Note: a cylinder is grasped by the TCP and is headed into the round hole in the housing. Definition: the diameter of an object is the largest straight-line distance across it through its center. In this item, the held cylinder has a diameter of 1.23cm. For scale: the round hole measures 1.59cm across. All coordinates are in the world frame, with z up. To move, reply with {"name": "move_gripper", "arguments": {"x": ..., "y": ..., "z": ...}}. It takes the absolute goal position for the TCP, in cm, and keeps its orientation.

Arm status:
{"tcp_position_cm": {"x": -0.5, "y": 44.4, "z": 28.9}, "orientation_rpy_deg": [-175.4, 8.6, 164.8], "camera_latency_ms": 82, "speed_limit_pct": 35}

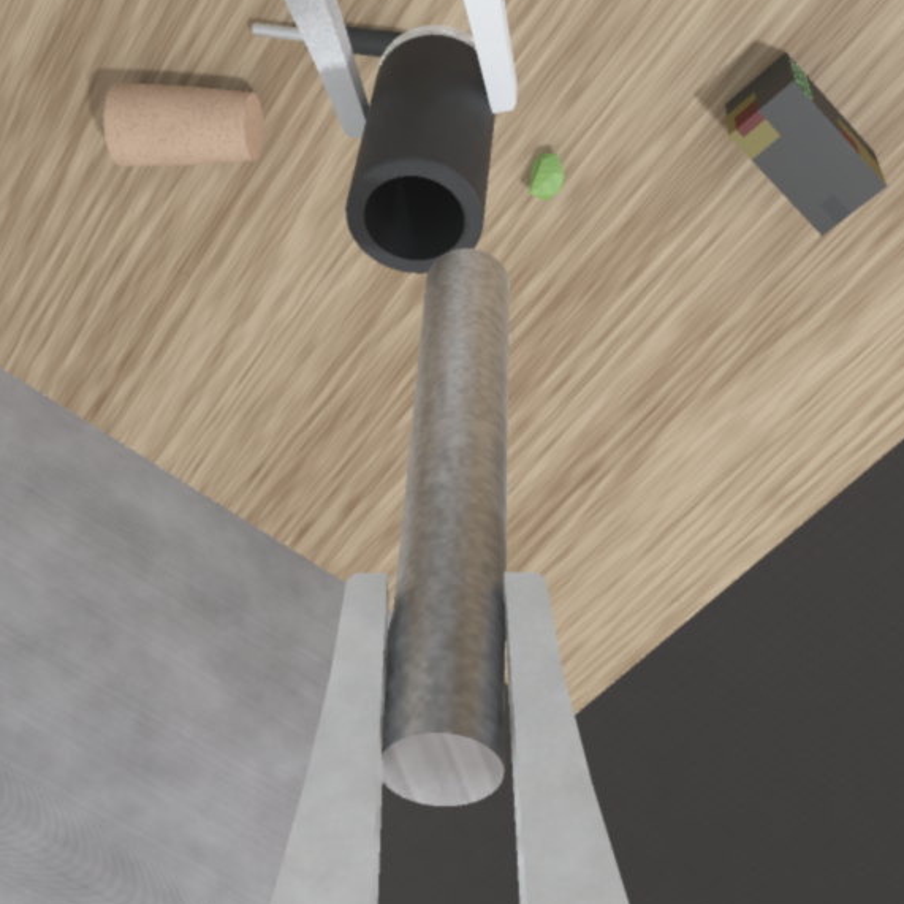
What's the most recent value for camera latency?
82 ms

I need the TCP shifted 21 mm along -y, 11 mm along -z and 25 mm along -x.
{"name": "move_gripper", "arguments": {"x": -3.0, "y": 42.3, "z": 27.8}}
